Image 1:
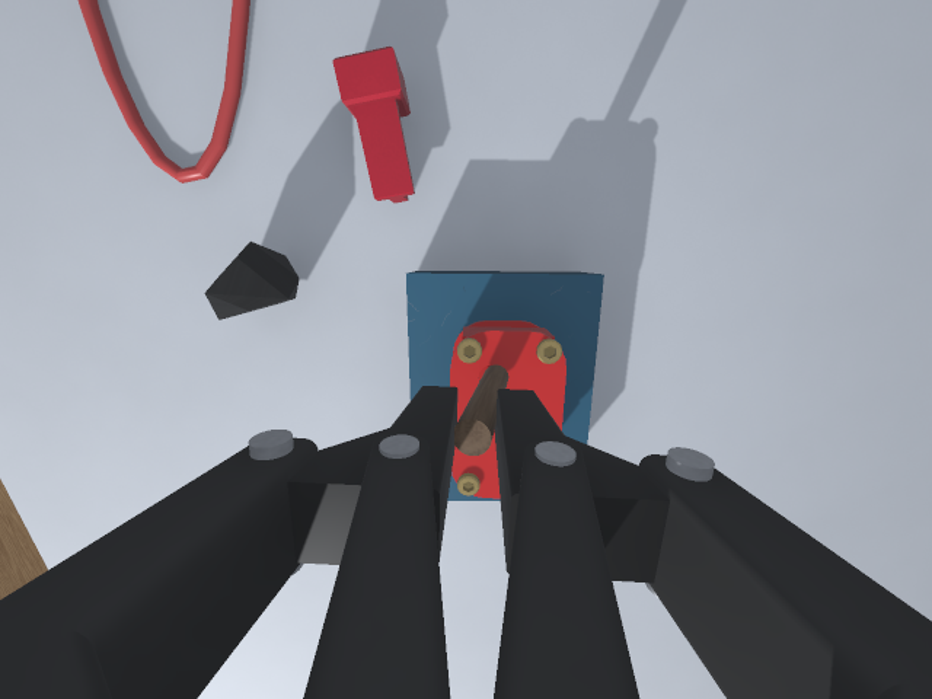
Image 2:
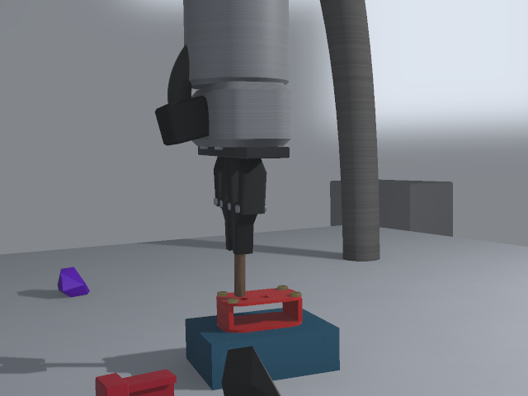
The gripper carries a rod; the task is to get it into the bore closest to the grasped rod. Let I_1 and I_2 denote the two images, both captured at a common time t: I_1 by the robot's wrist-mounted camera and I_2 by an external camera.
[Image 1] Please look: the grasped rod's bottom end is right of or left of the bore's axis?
right
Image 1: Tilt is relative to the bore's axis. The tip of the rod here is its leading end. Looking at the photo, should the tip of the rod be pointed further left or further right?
It should be pointed further left.
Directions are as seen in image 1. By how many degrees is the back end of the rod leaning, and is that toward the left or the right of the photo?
9.8°, toward the left.
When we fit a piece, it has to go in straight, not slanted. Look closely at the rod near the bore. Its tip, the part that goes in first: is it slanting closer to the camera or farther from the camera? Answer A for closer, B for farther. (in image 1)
B
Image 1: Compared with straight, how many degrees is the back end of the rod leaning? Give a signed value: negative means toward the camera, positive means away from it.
-4.7°
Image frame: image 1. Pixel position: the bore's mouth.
(491, 377)
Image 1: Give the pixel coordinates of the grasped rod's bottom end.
(496, 376)
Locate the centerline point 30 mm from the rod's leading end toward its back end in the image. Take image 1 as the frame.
(479, 418)
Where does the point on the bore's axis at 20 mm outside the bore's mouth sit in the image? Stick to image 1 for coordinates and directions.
(496, 405)
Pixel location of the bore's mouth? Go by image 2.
(242, 299)
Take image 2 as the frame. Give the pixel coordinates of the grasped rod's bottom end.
(239, 294)
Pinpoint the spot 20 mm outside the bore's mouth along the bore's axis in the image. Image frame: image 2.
(241, 267)
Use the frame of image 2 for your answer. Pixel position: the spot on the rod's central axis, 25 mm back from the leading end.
(240, 257)
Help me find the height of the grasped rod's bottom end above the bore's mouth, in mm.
2.5 mm
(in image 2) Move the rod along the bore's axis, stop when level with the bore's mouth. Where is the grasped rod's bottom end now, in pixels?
(240, 298)
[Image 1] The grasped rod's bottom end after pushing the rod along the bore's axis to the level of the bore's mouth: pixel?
(495, 374)
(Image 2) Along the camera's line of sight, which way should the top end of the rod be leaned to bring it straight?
Away from the camera
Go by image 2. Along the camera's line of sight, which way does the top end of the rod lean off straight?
Toward the camera
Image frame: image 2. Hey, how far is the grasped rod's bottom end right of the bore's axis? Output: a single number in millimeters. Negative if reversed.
-1.3
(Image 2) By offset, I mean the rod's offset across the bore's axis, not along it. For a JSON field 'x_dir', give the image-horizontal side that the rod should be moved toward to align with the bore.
right
